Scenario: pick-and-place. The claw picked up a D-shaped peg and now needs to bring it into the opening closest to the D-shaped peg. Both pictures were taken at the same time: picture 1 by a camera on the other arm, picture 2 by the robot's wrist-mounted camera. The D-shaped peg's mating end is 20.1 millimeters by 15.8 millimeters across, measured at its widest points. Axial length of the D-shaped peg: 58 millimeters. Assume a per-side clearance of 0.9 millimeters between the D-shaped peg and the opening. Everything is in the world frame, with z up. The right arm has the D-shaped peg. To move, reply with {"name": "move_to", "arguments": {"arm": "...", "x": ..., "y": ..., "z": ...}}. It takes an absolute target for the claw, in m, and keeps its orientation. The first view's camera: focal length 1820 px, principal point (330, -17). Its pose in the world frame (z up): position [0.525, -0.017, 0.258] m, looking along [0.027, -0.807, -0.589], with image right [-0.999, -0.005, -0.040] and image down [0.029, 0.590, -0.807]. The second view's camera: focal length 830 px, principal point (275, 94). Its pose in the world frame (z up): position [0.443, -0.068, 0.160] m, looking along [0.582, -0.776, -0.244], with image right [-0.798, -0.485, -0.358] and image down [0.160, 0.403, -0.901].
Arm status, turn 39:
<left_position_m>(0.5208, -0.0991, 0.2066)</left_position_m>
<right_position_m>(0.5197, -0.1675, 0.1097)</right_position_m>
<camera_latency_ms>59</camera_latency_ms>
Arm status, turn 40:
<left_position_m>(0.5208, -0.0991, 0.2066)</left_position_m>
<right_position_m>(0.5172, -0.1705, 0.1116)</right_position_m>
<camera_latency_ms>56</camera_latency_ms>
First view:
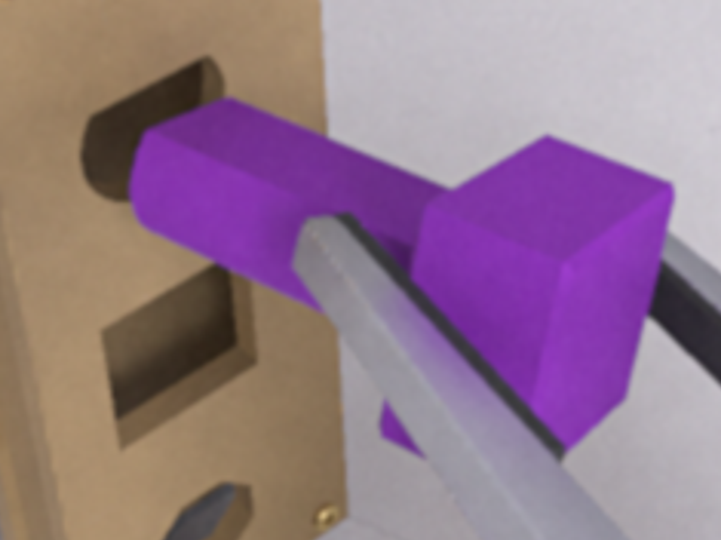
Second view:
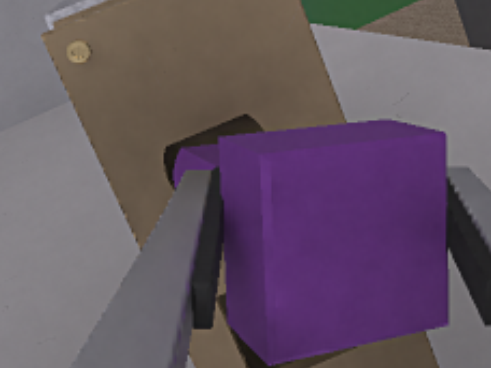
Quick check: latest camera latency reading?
56 ms
